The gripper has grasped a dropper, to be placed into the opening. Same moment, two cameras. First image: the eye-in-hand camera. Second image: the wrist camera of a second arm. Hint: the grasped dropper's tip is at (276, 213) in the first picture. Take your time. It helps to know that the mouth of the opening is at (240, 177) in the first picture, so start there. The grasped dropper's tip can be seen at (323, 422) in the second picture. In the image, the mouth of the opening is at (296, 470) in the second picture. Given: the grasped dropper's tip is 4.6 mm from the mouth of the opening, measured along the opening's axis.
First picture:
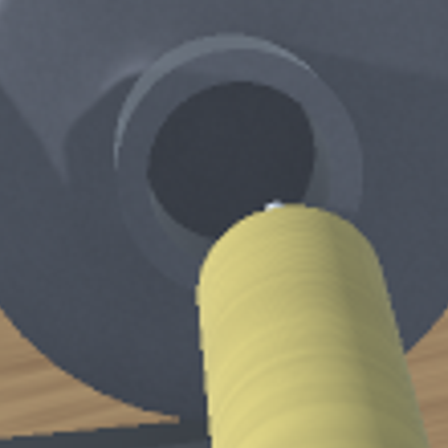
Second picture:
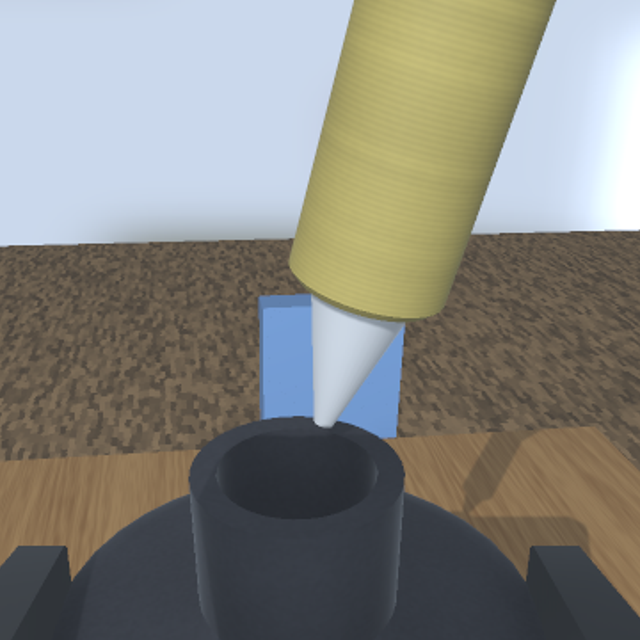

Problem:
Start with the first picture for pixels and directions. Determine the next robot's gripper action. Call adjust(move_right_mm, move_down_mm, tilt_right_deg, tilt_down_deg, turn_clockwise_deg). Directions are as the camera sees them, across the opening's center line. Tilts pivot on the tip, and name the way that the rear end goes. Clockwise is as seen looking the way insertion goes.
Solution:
adjust(-3.2, -2.9, 0, -14, 0)
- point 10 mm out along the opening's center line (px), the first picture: (247, 192)
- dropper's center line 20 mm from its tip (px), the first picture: (292, 303)
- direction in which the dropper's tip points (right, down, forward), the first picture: [-0.08, -0.57, 0.82]
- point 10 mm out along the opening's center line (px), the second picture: (296, 393)
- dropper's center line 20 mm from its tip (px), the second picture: (373, 260)
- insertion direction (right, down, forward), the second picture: [0.01, 0.87, 0.50]
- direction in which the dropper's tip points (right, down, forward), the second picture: [-0.24, 0.83, 0.50]
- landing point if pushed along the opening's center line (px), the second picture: (323, 455)
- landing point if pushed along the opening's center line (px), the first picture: (272, 206)
